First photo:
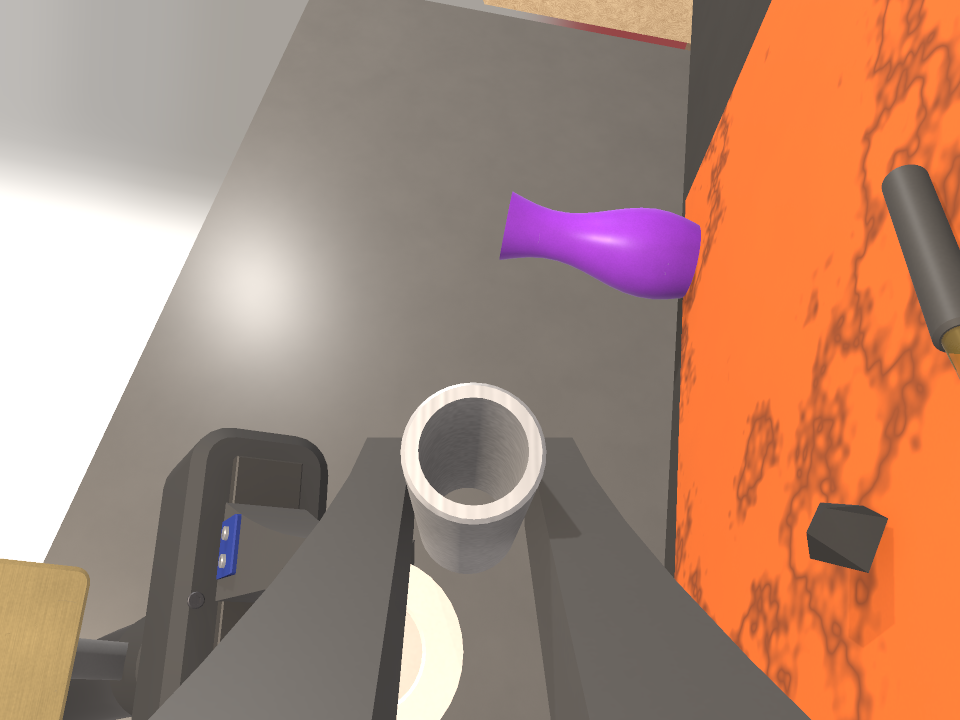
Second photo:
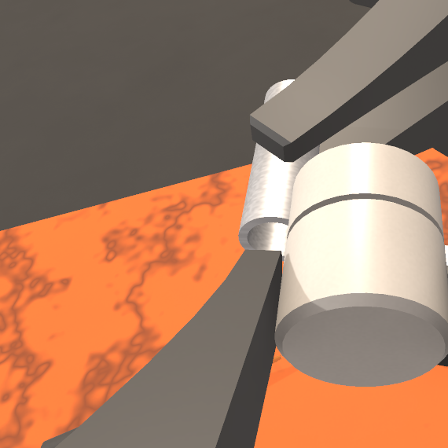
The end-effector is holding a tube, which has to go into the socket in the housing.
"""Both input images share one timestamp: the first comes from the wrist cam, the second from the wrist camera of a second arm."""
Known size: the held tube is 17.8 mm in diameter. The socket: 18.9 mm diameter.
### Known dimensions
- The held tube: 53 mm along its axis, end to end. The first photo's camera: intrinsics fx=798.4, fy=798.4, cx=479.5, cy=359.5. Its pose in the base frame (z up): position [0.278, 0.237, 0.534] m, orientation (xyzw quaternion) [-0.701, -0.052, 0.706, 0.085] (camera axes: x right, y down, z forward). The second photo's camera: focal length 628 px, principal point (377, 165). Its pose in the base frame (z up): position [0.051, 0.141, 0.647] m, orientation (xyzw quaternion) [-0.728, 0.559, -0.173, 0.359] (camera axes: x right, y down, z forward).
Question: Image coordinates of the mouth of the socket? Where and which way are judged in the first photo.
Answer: (367, 652)
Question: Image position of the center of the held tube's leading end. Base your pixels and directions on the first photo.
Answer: (467, 524)
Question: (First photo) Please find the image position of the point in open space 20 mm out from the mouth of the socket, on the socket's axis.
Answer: (353, 650)
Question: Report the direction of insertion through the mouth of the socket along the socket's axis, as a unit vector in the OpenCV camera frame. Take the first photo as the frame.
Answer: [-0.03, 0.36, 0.93]
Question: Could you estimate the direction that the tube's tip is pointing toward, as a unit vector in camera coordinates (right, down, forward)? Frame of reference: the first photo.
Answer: [-0.03, 0.36, 0.93]
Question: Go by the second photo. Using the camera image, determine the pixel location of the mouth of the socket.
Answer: (366, 195)
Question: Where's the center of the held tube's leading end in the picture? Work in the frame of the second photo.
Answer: (274, 239)
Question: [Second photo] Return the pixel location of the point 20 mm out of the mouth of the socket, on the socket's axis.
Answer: (367, 135)
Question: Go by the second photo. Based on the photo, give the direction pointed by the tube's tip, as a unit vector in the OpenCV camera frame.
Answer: [0.00, 0.71, -0.70]
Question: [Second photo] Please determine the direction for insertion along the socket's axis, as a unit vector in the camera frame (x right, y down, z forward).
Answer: [0.00, 0.71, -0.70]
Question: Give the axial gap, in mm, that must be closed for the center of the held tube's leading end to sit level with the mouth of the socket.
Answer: 0 mm
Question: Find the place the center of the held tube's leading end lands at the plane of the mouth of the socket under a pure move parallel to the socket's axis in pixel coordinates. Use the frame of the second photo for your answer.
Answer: (274, 240)
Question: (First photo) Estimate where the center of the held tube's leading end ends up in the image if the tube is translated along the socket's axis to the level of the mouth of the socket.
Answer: (467, 524)
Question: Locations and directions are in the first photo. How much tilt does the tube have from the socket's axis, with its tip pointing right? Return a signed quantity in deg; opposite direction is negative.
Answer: 0
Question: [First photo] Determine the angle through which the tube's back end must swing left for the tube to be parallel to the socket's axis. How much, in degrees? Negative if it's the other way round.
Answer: 0
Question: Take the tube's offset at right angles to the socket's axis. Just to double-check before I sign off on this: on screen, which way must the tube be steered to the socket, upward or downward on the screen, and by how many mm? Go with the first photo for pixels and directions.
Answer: Downward, 22 mm
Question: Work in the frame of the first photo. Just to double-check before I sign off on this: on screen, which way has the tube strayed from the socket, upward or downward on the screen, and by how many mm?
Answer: Upward, 22 mm
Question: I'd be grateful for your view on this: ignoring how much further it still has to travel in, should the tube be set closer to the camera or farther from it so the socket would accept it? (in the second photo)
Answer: closer
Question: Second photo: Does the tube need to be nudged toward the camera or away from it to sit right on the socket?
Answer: Toward it
